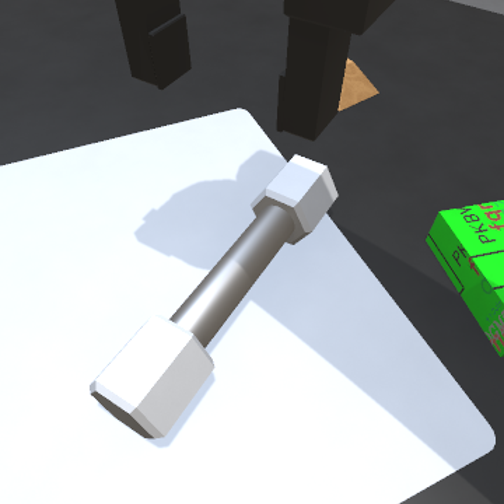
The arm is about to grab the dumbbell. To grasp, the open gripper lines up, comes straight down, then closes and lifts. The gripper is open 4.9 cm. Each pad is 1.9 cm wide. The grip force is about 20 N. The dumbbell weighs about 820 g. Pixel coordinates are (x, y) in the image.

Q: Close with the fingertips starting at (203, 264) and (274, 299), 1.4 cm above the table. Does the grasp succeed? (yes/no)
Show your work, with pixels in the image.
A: Way in: clear.
The fingers overlap it by 1.8 cm from their tips.
Width at the pads: 2.3 cm
Once gripped, the pads press on it head-on.
Weight: about 820 g
Center of mass: (234, 274), 0.0 cm horizontally from the middle of where it's gripped
The pads can hold that.
Answer: yes
